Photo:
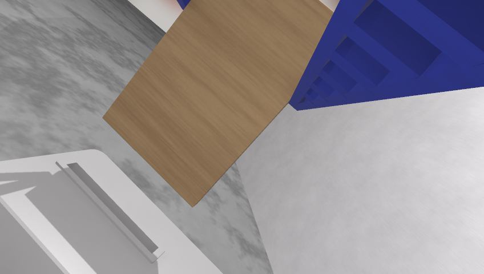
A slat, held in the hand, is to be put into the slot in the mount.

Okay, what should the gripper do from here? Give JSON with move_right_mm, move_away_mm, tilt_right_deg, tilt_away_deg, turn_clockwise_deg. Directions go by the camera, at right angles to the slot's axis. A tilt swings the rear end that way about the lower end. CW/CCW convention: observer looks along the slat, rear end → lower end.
{"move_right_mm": 0.1, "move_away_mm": -0.1, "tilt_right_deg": 0, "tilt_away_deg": 0, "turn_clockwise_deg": 0}

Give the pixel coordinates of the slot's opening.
(112, 205)

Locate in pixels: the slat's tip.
(149, 160)

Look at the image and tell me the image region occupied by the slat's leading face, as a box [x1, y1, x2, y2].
[101, 117, 197, 207]

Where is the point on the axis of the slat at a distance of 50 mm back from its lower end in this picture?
(228, 65)

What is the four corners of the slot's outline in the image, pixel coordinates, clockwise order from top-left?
(66, 164), (76, 162), (158, 247), (151, 253)

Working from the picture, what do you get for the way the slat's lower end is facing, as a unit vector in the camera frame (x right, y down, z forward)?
[-0.66, 0.73, 0.17]

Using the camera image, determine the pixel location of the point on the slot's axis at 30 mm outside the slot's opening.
(154, 155)

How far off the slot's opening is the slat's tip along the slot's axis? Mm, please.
27 mm

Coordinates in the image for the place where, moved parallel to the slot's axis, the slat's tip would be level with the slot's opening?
(112, 205)
